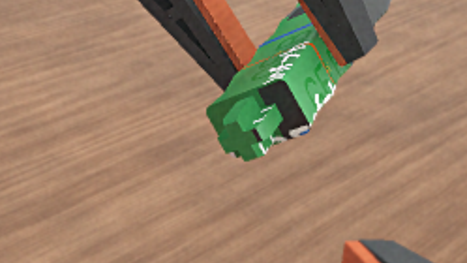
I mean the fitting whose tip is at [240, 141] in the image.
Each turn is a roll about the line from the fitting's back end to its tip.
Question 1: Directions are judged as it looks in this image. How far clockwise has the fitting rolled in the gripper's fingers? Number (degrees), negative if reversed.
+5
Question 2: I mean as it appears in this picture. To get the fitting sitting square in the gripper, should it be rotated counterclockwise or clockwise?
counterclockwise
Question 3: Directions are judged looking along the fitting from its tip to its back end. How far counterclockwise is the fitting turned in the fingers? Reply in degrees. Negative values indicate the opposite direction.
-5
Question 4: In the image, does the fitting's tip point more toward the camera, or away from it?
toward
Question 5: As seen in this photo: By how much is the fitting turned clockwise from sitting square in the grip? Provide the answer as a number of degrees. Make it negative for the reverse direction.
+5
